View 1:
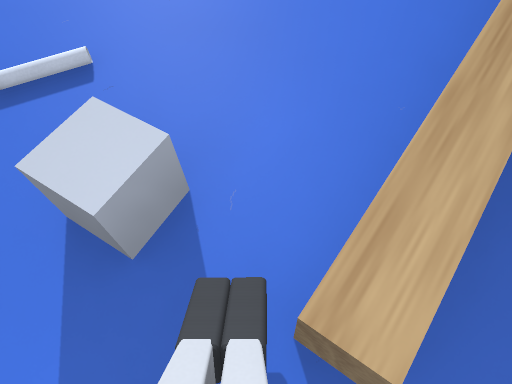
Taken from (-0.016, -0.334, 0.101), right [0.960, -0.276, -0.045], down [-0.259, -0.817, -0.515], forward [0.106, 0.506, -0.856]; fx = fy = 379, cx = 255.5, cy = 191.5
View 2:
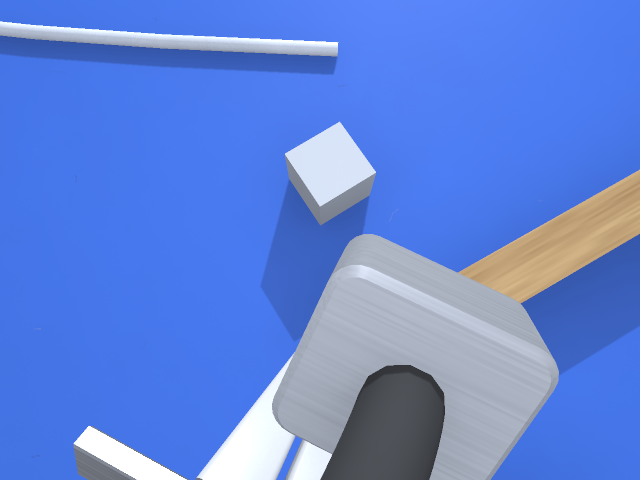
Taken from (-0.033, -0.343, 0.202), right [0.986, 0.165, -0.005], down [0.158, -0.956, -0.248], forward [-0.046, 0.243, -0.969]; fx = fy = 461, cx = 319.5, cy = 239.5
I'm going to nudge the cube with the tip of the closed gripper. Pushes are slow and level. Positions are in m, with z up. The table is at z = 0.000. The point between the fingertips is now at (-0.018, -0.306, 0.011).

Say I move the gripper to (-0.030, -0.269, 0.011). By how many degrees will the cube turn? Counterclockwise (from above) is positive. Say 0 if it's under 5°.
20
